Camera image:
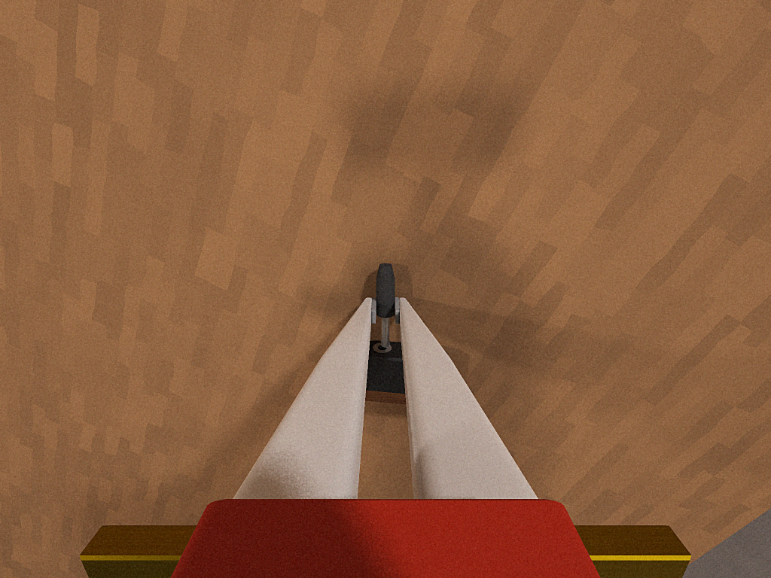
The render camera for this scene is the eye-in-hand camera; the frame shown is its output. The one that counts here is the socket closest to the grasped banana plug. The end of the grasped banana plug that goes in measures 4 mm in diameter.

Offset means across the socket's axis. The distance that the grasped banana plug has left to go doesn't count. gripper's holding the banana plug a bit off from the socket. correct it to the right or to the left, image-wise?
to the left
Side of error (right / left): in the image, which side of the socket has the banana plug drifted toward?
Right
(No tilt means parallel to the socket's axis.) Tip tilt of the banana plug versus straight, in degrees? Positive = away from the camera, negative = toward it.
-3°
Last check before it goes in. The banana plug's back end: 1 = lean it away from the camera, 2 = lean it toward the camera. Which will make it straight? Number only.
2
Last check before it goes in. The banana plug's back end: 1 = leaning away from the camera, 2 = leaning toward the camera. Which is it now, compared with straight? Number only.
1
